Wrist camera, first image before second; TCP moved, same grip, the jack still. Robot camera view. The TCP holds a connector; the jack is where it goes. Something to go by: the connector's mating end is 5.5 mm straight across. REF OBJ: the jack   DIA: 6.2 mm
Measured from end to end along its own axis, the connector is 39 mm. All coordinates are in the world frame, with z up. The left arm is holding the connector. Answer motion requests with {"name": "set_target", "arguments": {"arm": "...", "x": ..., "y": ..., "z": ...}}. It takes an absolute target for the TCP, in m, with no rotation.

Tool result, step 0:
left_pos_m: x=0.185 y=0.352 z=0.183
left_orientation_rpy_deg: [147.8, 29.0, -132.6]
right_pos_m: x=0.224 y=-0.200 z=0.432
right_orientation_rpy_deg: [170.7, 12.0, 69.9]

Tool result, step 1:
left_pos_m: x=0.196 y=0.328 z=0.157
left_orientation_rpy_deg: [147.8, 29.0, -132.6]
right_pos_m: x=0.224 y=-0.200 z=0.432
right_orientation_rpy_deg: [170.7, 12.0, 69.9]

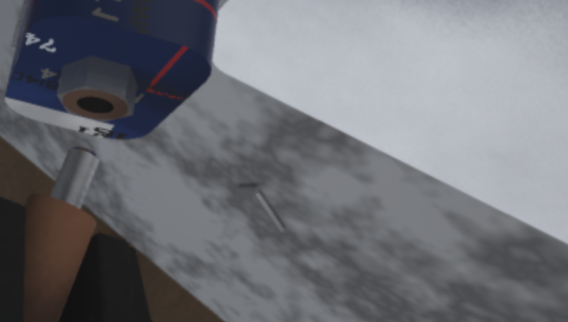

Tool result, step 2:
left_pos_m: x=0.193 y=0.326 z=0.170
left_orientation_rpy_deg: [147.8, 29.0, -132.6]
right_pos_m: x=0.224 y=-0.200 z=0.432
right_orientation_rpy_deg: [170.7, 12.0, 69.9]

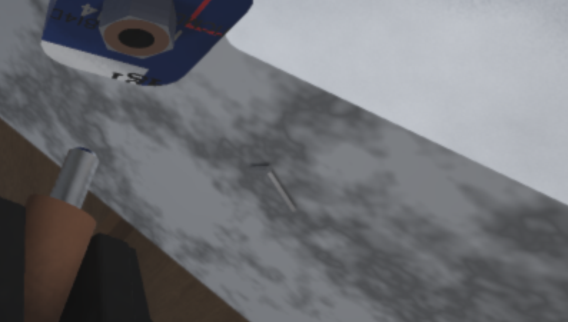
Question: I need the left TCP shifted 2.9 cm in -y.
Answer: {"name": "set_target", "arguments": {"arm": "left", "x": 0.193, "y": 0.297, "z": 0.170}}
